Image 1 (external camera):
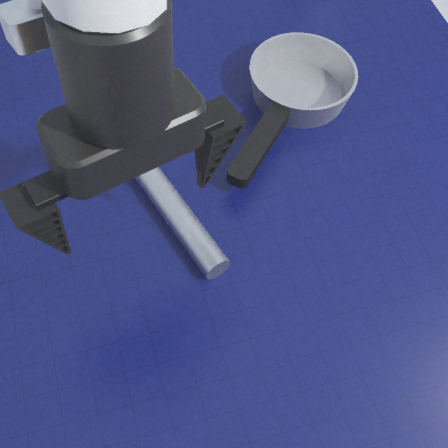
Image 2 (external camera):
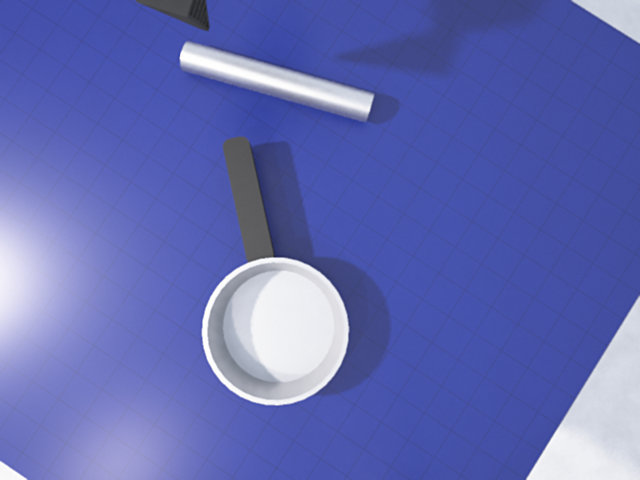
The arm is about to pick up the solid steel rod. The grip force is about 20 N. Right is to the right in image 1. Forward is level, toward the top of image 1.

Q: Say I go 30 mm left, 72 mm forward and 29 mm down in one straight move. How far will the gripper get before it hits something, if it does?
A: All the way
